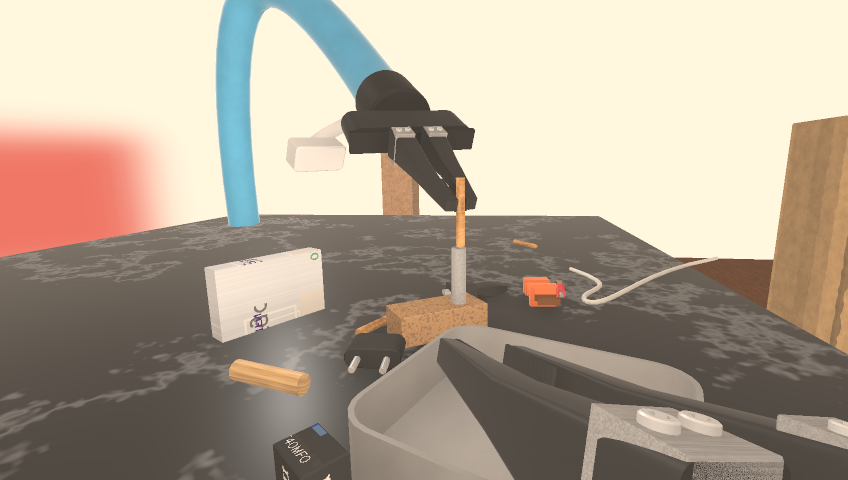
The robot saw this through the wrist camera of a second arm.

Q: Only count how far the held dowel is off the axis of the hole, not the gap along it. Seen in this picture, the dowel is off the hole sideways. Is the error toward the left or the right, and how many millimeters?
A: Toward the right, 1.6 mm
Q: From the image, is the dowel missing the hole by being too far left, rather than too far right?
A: No
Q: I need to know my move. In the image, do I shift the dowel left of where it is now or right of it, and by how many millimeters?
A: Left of it, 1.6 mm
